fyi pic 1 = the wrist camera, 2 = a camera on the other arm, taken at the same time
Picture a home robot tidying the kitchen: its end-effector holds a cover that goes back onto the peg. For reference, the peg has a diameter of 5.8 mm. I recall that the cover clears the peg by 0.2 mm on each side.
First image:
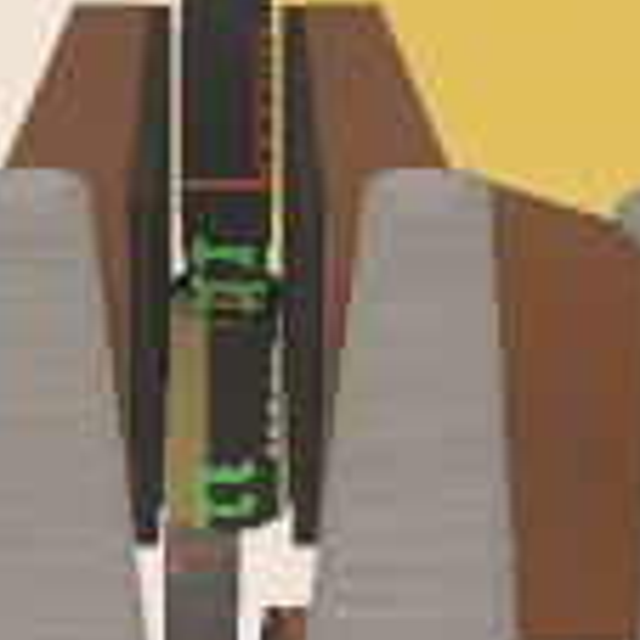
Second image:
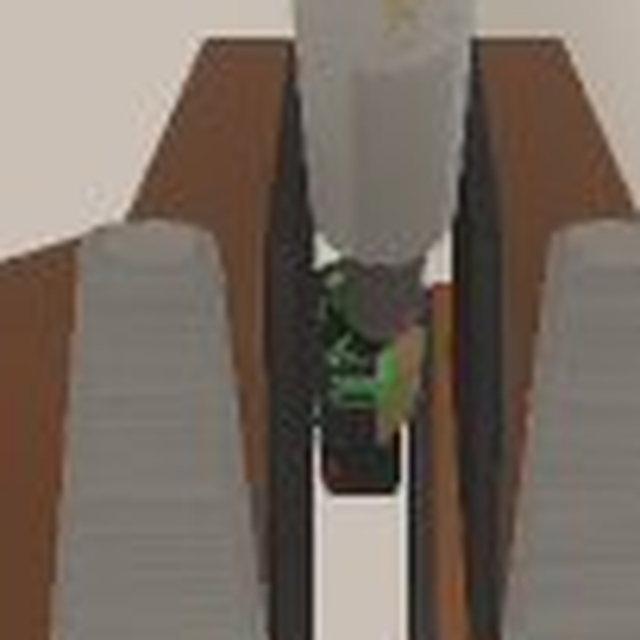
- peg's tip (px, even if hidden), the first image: (201, 513)
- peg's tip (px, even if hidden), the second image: (383, 304)
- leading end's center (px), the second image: (357, 319)
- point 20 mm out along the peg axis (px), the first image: (201, 276)
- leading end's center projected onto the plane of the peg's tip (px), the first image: (226, 518)
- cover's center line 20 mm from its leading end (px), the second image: (360, 389)

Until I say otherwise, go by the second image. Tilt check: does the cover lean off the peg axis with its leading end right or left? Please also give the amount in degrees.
0°
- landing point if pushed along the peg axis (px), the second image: (357, 313)
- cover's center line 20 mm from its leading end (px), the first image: (226, 262)
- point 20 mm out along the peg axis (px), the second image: (383, 376)
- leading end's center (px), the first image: (226, 500)
